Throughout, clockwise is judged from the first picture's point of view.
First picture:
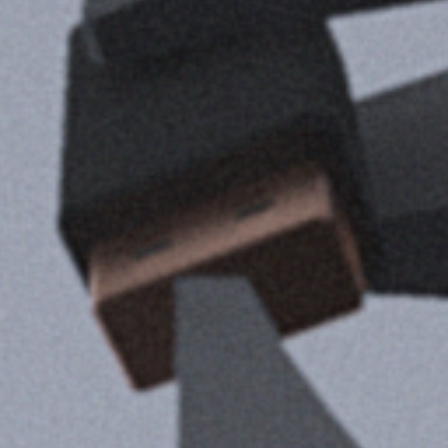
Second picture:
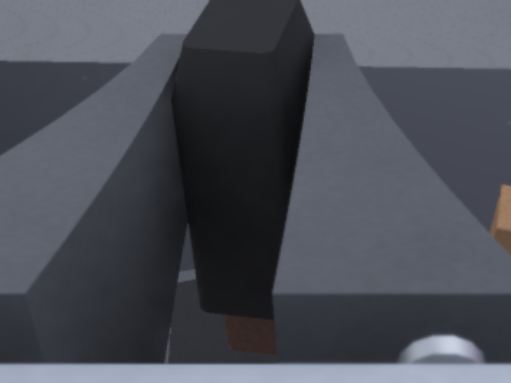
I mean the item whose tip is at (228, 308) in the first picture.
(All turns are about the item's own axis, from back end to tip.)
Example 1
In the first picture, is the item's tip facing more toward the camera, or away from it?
toward

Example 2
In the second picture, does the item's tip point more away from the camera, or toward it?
away

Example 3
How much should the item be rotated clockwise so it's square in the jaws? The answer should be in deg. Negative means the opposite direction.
9

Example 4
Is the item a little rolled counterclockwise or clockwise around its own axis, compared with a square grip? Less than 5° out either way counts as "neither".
counterclockwise
